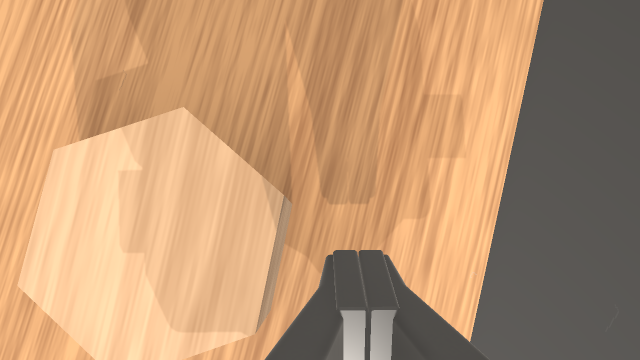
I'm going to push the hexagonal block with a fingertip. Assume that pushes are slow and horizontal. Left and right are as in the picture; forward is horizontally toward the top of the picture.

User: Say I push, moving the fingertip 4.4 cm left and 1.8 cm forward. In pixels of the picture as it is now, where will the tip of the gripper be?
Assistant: (196, 224)

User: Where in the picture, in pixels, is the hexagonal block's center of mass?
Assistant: (174, 239)

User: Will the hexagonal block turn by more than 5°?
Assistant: Yes.

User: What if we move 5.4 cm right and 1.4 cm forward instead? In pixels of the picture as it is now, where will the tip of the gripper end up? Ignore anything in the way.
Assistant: (550, 239)

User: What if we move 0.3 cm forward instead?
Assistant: (356, 279)

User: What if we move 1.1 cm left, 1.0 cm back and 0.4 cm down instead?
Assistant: (317, 329)

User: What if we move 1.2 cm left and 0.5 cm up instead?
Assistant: (313, 295)
